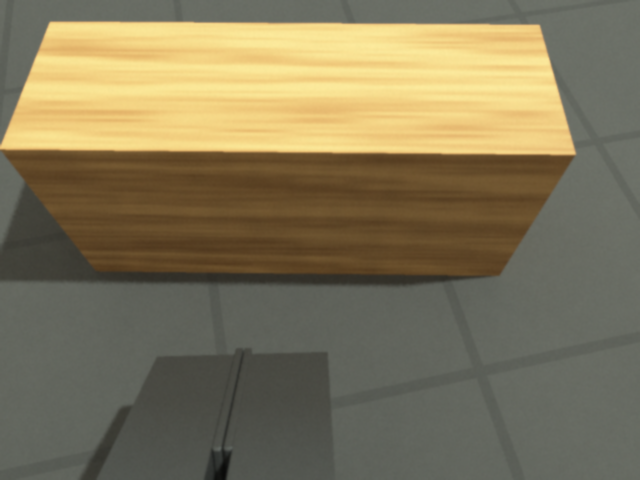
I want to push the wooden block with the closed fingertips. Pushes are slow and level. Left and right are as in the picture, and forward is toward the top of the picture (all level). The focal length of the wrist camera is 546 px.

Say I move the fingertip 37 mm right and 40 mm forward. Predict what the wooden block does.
It slides, and turns counterclockwise by about 20° (seen from above).

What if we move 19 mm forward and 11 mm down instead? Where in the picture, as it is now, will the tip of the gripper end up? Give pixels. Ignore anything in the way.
(262, 311)

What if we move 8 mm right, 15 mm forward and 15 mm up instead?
(304, 261)
